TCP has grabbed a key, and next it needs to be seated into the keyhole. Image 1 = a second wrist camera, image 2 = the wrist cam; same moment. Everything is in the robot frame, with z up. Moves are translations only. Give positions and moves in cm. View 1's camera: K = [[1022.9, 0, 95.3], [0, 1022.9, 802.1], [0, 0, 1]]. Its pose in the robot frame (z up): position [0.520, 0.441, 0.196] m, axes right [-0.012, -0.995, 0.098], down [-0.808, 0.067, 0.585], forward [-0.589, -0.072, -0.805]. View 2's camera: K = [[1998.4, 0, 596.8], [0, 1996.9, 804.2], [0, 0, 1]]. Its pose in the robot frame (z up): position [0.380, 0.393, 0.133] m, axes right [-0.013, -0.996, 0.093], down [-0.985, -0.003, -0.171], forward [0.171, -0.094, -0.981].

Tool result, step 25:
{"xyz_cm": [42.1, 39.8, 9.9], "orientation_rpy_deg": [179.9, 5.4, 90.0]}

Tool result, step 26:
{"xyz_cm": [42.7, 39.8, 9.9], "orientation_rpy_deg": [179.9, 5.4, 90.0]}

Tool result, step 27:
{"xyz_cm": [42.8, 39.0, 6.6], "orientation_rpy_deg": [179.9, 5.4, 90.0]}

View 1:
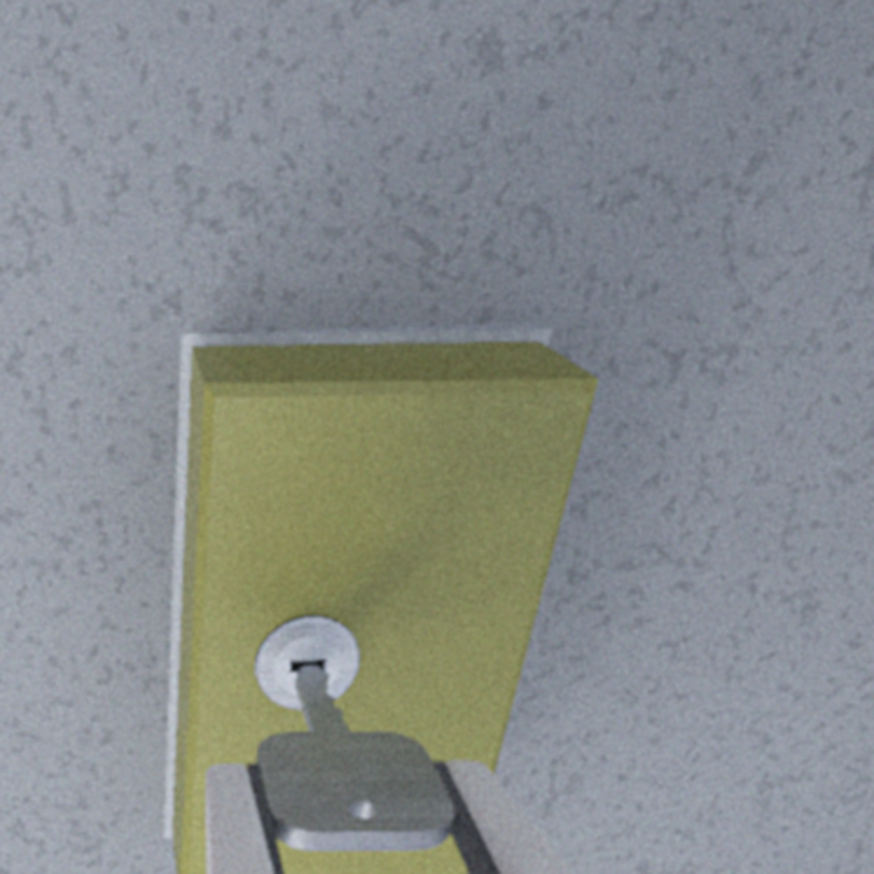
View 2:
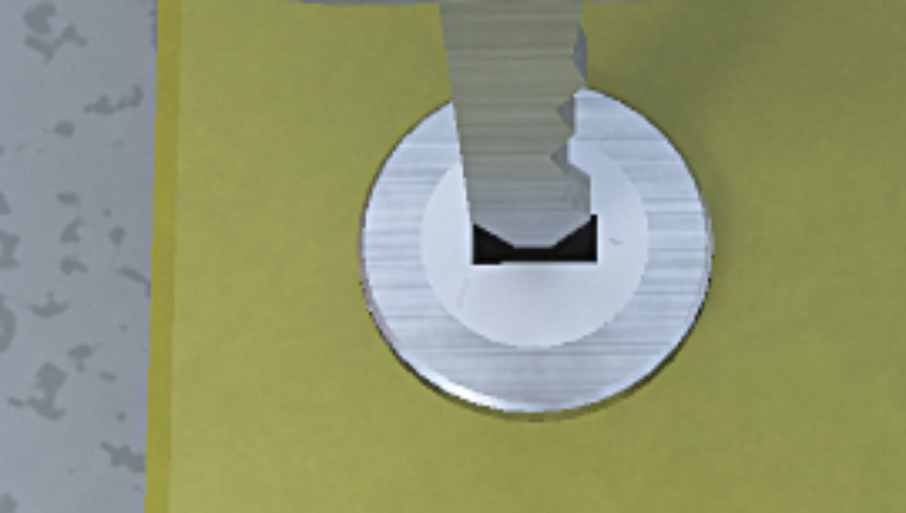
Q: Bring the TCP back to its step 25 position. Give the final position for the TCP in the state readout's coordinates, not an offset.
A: [42.1, 39.8, 9.9]

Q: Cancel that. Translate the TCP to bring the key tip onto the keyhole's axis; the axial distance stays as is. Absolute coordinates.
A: [42.8, 39.0, 6.6]

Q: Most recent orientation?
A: [179.9, 5.4, 90.0]
